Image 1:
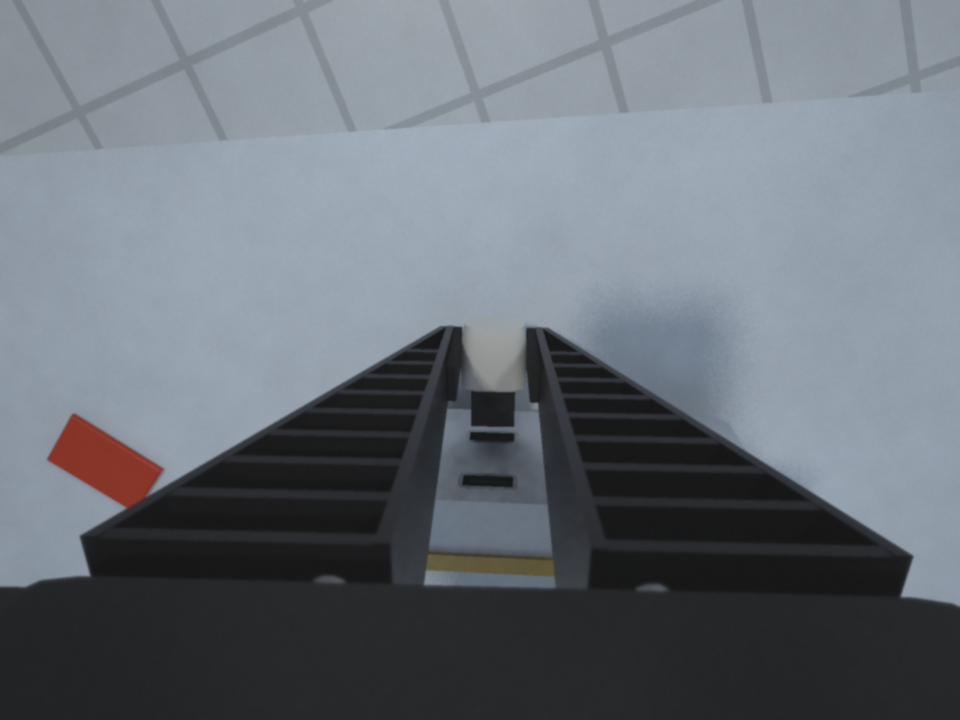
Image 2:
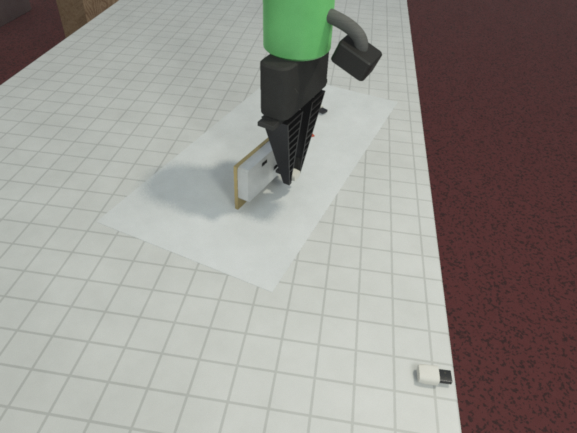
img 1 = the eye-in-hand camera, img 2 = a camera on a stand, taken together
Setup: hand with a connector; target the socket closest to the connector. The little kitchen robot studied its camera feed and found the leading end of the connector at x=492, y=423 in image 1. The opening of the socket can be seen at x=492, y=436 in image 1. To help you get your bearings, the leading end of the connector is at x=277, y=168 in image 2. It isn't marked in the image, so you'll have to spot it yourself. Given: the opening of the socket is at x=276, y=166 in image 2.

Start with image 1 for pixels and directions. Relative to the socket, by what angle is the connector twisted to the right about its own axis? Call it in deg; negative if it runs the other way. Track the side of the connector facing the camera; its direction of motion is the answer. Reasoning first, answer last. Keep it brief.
Across its tip, its midline runs from x=471, y=423 to x=514, y=423
Matched to the socket, that would run from x=471, y=422 to x=514, y=424
So it's rolled about 2° to the right
So: +2
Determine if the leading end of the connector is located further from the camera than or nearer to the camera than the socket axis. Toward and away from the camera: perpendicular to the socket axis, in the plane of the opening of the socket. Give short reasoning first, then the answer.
Image 1: tip at x=492, y=423, socket at x=492, y=436
Image 2: tip at x=277, y=168, socket at x=276, y=166
Let g be the gap along the axis, d the offset away from image 1's camera, and s the offset to the right in image 1
s ≈ 0.1 mm
In image 1 it looks 3.7 mm out along the axis: 0.88 g + 0.48 d = 3.7
In image 2 it looks 2.6 mm across the axis (down is positive): 0.76 d + 0.65 s = 2.6
Solving: g = 2.4 mm, d = 3.3 mm
So: further
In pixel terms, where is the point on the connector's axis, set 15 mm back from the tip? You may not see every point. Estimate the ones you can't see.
x=493, y=374
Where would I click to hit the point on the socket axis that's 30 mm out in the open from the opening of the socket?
x=493, y=334
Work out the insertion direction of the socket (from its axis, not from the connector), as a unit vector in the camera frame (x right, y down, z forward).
[-0.01, 0.92, 0.38]
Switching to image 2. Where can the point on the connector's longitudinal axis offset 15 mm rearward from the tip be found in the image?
x=287, y=172
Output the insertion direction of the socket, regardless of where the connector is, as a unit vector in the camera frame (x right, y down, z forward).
[-0.87, -0.35, 0.35]
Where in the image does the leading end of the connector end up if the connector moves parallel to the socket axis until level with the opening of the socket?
x=276, y=168
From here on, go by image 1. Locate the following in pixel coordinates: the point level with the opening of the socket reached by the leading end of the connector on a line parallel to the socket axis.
x=492, y=431
